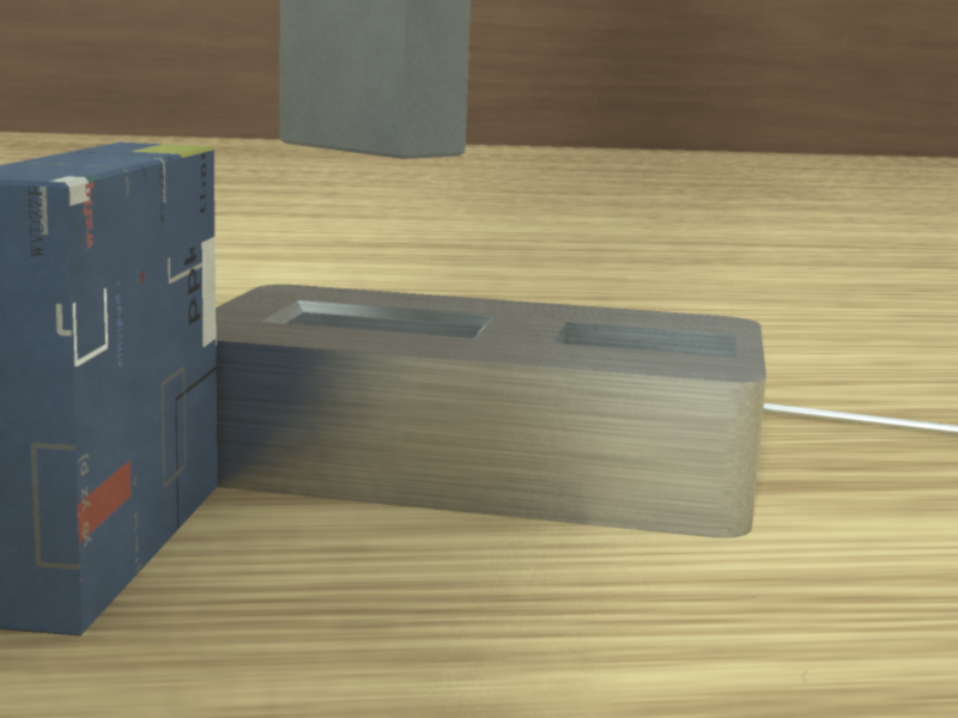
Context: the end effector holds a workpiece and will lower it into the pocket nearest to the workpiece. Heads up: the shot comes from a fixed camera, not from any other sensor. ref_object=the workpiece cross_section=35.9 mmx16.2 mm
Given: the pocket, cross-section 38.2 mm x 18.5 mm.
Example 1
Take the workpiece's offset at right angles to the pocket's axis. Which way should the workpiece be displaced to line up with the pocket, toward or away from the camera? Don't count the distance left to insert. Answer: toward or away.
toward
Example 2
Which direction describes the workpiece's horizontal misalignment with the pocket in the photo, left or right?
Left
